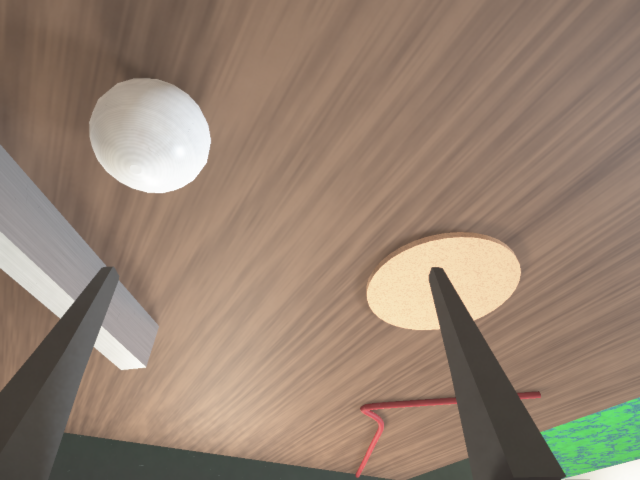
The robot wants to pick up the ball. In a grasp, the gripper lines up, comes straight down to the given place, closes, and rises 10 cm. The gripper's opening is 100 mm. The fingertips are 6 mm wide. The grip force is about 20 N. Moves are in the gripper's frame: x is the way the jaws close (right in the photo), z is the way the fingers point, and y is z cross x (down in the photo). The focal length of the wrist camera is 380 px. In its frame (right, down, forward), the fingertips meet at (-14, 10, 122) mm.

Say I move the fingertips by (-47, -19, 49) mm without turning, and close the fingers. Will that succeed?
Yes.

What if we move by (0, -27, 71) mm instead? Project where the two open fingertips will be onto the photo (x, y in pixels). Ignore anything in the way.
(156, 89) and (406, 93)
